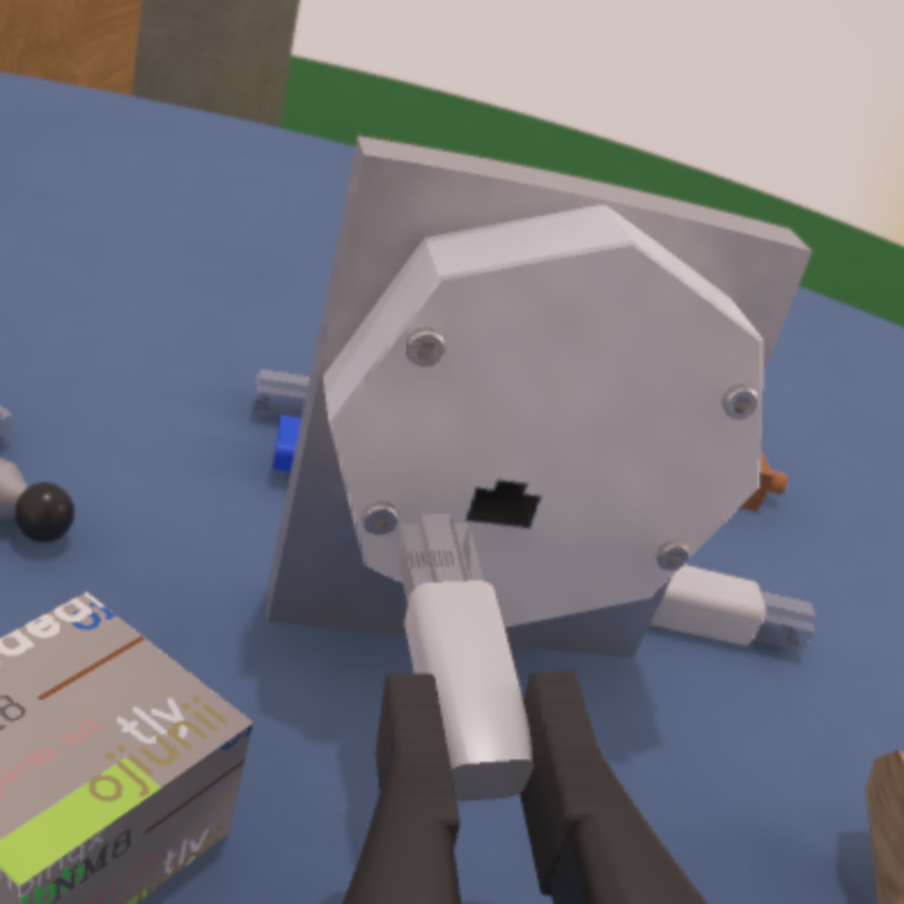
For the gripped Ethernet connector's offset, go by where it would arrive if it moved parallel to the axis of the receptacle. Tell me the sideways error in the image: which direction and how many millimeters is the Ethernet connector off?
Left, 13.2 mm
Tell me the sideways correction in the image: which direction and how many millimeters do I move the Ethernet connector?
Right, 13.2 mm
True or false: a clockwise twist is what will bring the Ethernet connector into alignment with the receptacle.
True
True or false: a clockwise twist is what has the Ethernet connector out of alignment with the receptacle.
False
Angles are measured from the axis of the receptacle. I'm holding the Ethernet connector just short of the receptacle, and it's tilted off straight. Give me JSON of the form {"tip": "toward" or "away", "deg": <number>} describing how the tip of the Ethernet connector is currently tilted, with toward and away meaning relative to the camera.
{"tip": "toward", "deg": 10}
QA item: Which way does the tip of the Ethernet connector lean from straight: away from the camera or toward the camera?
The tip leans 10° toward the camera.
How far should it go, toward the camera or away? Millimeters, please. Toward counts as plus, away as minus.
-5.1 mm
